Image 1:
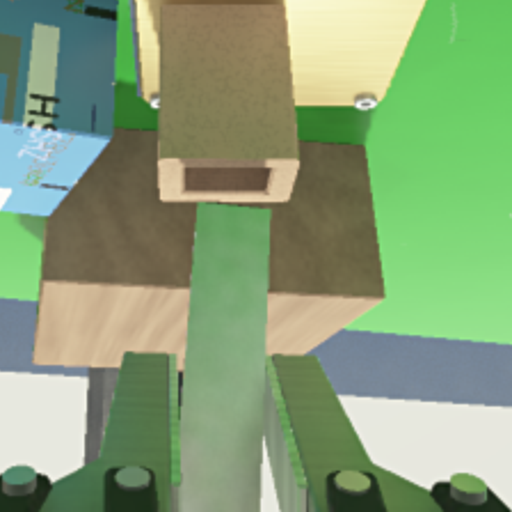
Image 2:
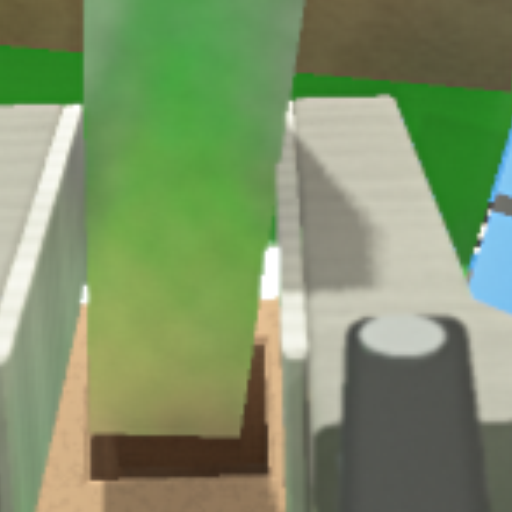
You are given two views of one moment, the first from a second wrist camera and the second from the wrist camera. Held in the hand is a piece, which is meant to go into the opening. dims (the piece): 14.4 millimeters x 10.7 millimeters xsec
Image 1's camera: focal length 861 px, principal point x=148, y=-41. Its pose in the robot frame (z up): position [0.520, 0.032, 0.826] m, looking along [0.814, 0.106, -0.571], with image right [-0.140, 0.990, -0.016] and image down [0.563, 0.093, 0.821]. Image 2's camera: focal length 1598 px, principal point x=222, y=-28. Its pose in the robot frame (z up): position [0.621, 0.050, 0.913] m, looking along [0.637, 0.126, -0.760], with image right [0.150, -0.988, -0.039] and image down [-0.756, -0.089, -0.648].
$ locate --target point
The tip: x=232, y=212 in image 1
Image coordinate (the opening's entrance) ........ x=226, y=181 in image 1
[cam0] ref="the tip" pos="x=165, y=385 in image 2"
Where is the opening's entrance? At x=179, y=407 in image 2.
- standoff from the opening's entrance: 6.7 mm
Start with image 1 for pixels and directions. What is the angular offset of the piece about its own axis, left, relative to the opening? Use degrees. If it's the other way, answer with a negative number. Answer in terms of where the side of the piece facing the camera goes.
-1.0
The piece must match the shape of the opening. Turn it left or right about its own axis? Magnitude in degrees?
1.0° left
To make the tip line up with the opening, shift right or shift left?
left
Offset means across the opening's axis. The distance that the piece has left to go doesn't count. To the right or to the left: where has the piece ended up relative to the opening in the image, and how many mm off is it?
To the right, 1.0 mm
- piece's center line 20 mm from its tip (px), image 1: x=226, y=315
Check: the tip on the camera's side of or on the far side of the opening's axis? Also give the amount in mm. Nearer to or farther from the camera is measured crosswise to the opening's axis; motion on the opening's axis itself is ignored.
0.7 mm to the camera's side
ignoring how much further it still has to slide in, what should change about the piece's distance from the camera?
make it farther
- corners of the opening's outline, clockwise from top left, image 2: x=93, y=347, x=264, y=341, x=269, y=471, x=89, y=478
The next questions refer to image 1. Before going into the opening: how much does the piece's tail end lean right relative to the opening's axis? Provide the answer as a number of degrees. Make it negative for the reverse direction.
-5.5
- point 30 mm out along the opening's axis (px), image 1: x=232, y=335
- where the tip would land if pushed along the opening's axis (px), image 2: x=169, y=415
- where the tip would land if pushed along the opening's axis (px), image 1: x=231, y=180
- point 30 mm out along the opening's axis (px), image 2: x=158, y=256
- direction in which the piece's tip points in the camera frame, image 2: [-0.06, 0.65, 0.75]
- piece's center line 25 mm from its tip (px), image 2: x=174, y=252
